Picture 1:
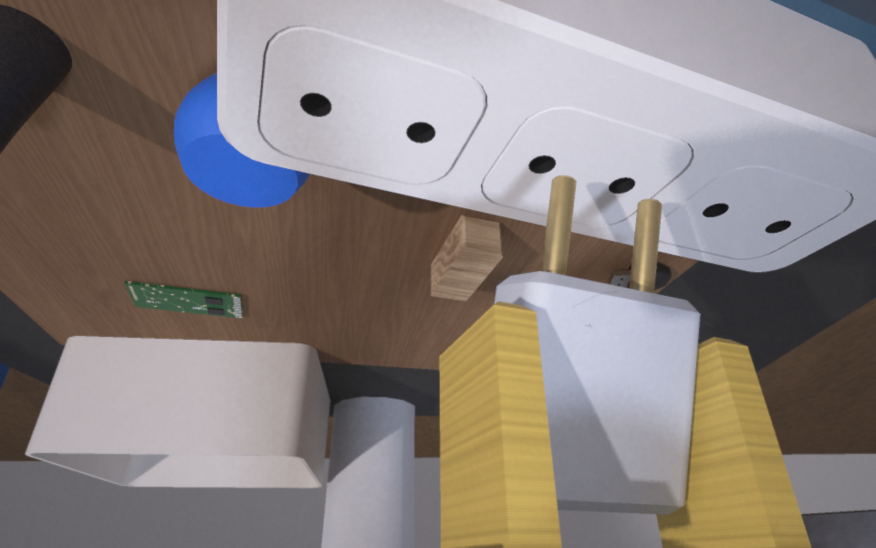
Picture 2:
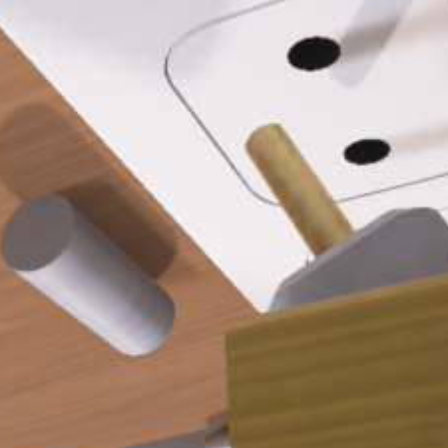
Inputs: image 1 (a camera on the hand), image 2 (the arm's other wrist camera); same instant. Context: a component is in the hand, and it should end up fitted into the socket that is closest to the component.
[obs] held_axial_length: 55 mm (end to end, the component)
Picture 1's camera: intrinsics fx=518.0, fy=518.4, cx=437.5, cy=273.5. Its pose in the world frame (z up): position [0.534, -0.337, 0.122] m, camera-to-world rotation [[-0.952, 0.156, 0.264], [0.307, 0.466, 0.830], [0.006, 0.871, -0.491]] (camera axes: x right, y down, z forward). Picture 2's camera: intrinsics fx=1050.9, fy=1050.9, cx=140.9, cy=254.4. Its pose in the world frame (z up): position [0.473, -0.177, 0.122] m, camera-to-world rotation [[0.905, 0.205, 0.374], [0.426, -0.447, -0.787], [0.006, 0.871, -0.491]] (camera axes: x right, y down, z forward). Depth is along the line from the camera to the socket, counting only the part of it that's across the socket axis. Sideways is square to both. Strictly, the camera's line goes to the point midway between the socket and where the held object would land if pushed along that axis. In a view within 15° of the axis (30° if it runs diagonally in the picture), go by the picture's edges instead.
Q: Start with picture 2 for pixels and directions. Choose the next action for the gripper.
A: Tilt the component's back end 23° left and 6° away from the camera, pivoting on its leading end. Shift the component 6 mm right and 1 mm toward the camera. Then push it straight in.
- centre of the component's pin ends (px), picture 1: (608, 190)
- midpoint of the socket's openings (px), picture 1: (583, 175)
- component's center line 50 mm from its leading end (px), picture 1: (579, 466)
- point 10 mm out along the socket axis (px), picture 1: (590, 215)
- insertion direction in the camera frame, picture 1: [-0.01, -0.87, 0.49]
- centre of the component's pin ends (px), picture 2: (294, 183)
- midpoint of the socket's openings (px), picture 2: (342, 106)
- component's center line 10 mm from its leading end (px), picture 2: (340, 251)
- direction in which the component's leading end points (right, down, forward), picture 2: [-0.37, -0.71, 0.60]
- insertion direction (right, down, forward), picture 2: [-0.01, -0.87, 0.49]
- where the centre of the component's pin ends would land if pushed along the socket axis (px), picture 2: (288, 120)
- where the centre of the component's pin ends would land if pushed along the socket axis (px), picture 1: (601, 156)
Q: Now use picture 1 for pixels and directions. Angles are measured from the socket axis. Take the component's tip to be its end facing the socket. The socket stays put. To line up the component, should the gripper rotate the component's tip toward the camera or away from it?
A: Rotate the tip 18° away from the camera.
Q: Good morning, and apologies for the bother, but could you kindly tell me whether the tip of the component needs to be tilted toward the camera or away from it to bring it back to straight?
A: Away
